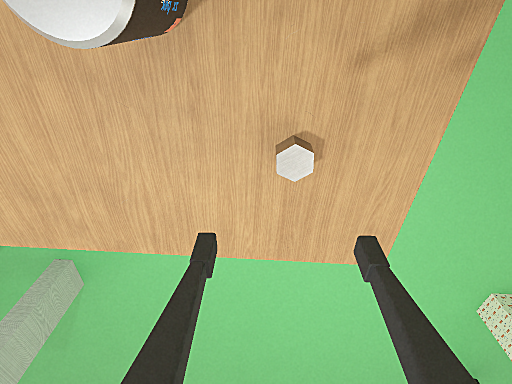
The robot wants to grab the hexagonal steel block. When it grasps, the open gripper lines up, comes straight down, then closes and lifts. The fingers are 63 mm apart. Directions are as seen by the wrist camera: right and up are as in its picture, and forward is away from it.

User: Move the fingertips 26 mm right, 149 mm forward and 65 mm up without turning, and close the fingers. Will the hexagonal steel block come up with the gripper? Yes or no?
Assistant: Yes
